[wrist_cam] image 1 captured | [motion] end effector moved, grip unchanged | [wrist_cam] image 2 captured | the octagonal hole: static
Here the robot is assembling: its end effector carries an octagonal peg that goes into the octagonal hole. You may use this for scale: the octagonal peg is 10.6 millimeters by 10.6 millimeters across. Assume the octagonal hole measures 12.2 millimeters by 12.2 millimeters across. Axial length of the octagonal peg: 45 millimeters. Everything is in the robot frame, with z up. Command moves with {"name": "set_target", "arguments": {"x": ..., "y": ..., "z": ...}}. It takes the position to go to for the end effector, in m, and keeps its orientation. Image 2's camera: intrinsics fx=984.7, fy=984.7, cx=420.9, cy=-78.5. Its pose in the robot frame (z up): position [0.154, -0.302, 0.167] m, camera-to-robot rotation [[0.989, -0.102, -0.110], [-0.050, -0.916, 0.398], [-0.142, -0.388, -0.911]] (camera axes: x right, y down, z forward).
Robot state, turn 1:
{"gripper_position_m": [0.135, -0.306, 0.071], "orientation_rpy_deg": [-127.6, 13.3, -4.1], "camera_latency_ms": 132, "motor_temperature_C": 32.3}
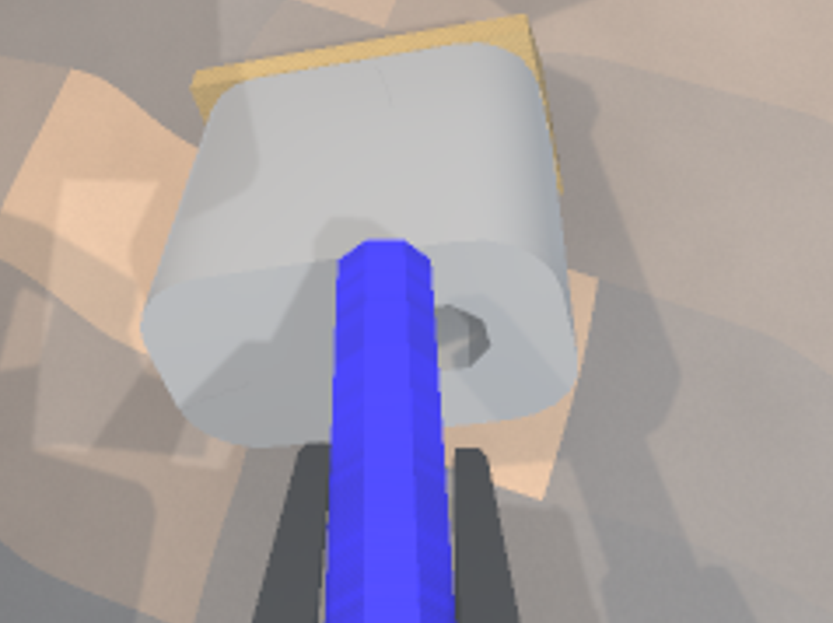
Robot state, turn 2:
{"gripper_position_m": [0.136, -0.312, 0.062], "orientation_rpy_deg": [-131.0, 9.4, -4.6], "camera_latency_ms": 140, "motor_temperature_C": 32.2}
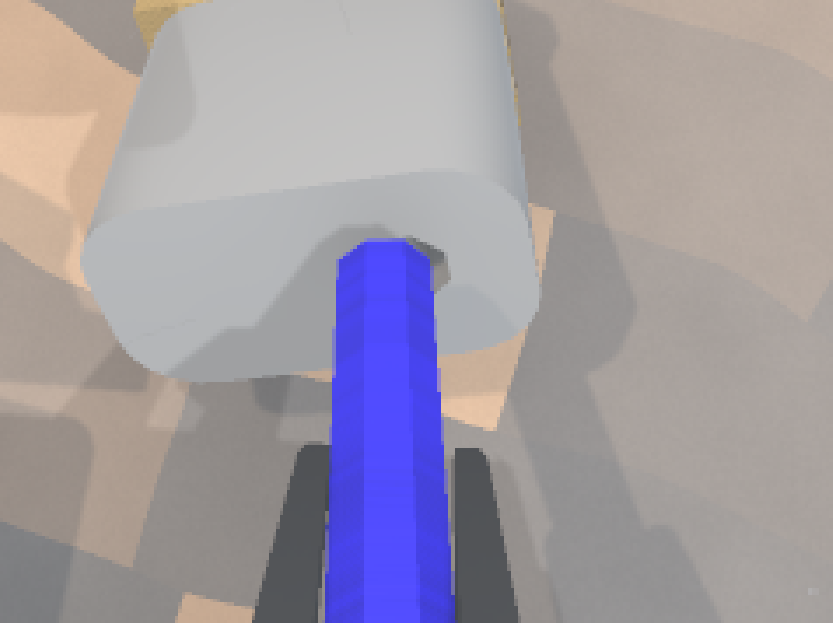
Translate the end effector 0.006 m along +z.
{"name": "set_target", "arguments": {"x": 0.136, "y": -0.312, "z": 0.068}}
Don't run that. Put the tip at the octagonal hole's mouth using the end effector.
{"name": "set_target", "arguments": {"x": 0.136, "y": -0.311, "z": 0.051}}
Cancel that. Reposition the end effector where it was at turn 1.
{"name": "set_target", "arguments": {"x": 0.135, "y": -0.306, "z": 0.071}}
